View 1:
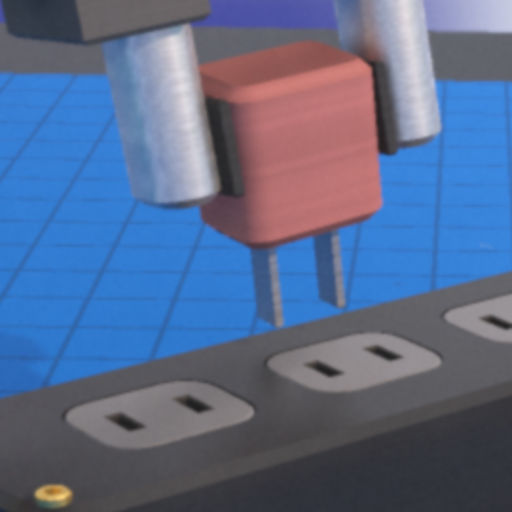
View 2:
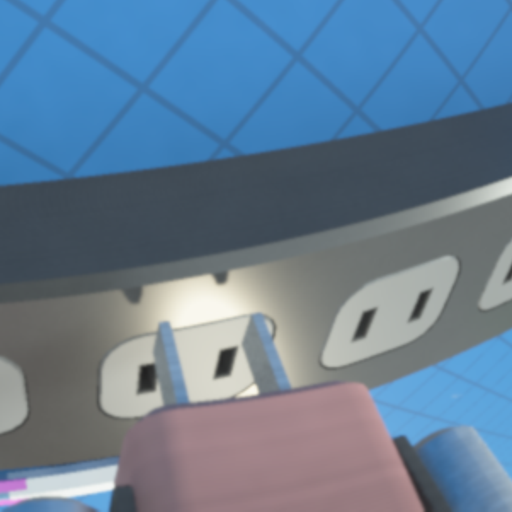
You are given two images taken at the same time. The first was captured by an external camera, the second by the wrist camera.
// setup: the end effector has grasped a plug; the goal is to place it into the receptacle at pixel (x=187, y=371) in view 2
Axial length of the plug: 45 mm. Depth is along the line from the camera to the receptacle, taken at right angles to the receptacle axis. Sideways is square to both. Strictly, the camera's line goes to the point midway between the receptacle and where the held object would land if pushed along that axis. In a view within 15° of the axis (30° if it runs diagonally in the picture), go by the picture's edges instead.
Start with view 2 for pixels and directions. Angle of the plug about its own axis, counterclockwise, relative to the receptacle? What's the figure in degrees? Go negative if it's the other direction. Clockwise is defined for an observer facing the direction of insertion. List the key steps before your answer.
Across its leading end, its midline runs from [155, 335] to [255, 325]
Matched to the receptacle, that would run from [154, 337] to [256, 323]
So it's rolled about 4° clockwise
So: -4
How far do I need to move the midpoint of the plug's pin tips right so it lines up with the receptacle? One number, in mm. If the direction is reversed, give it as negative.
-4.7
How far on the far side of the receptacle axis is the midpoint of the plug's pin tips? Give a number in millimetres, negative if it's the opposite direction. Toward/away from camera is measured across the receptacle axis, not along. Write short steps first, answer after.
View 2: leading end at [206, 331], receptacle at [187, 371]
View 1: leading end at [301, 313], receptacle at [353, 360]
Let g be the gap along the axis, d the offset away from view 2's camera, and s the offset to the right in view 2
s ≈ 4.7 mm
In view 2 it looks -4.2 mm out along the axis: 0.83 g + 0.56 d - 0.02 s = -4.2
In view 1 it looks 8.4 mm out along the axis: 0.94 g - 0.2 d + 0.29 s = 8.4
Solving: g = 4.5 mm, d = -14.0 mm
So: -14.0
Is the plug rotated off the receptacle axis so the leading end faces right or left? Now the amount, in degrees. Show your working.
Leading end at [206, 331]
20 mm back along its center line: [242, 455]
If it were straight, that would be at [257, 451]
The difference has a component of 14.7 px left
At about 8.98 px/mm, that's 14.7 / 8.98 = 1.6 mm
Its back end leans asin(1.6 / 20) = 5° that way, so its leading end points right
So: right, 5°
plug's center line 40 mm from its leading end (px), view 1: [279, 91]
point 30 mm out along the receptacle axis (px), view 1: [351, 191]
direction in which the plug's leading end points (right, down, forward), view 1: [0.04, 0.88, 0.48]
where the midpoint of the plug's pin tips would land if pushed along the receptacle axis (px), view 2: [196, 308]
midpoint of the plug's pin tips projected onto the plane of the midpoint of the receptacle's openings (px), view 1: [302, 337]
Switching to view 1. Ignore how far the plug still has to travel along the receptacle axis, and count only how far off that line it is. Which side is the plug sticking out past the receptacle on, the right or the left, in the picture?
left
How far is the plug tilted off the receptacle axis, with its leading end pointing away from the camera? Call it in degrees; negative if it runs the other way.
3
